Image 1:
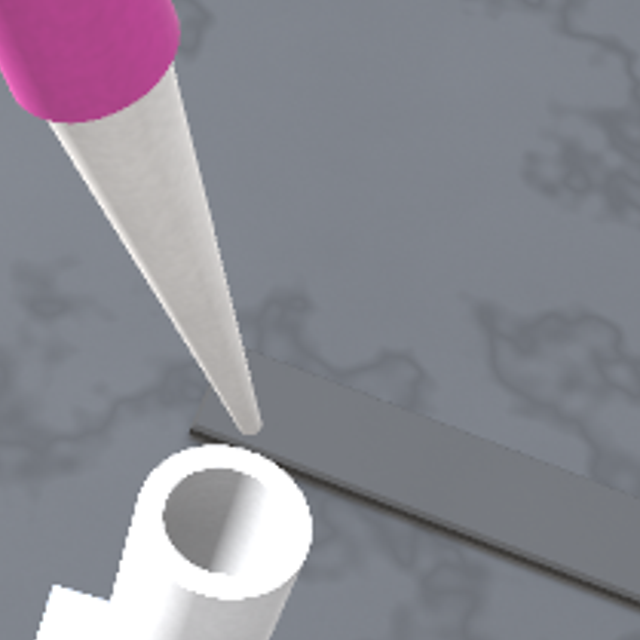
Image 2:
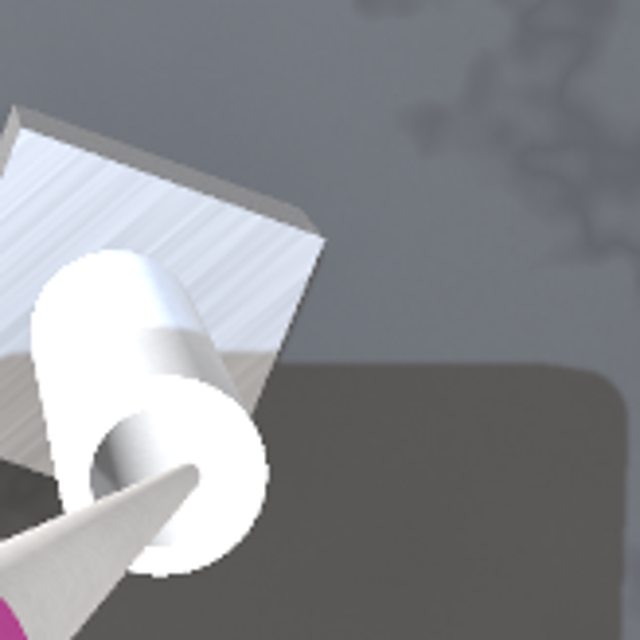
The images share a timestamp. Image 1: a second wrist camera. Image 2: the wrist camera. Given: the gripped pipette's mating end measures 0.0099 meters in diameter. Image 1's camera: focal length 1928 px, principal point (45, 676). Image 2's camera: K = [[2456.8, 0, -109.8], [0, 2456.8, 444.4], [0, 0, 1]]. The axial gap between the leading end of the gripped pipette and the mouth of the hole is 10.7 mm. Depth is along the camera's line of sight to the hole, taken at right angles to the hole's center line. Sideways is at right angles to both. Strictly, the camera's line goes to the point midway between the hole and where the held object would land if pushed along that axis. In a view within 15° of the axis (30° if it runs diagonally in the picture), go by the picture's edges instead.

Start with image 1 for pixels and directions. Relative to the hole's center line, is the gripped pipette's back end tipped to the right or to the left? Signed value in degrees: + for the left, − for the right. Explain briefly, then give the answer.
Leading end at (250, 425)
30 mm back along its center line: (161, 213)
If it were straight, that would be at (328, 202)
The difference has a component of 154.6 px to the left
At about 13.38 px/mm, that's 154.6 / 13.38 = 11.6 mm
Its back end leans asin(11.6 / 30) = 23° that way, so its leading end points to the right
Answer: 23

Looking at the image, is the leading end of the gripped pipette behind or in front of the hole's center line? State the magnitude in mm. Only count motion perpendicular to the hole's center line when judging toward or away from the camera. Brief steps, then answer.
Image 1: leading end at (250, 425), hole at (224, 520)
Image 2: leading end at (188, 475), hole at (162, 476)
Let g be the gap along the axis, d the offset away from image 1's camera, and s the offset to the right in image 1
s ≈ -0.6 mm
In image 1 it looks 8.6 mm out along the axis: 0.54 g + 0.84 d = 8.6
In image 2 it looks 0.5 mm out along the axis: 0.3 g - 0.7 d + 0.64 s = 0.5
Solving: g = 10.7 mm, d = 3.3 mm
Answer: Behind, 3.3 mm

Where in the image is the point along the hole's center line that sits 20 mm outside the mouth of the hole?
(267, 398)

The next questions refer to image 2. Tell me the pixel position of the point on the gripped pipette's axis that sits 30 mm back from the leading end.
(44, 583)

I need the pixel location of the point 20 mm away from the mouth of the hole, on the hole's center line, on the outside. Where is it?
(190, 557)

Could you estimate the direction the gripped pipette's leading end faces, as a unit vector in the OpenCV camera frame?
[0.41, -0.22, 0.88]

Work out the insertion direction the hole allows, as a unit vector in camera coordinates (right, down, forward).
[0.01, -0.27, 0.96]

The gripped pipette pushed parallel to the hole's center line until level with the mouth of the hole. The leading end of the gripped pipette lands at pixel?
(174, 436)

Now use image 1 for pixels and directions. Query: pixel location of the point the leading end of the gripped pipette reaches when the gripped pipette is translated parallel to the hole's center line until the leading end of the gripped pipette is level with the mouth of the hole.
(228, 489)
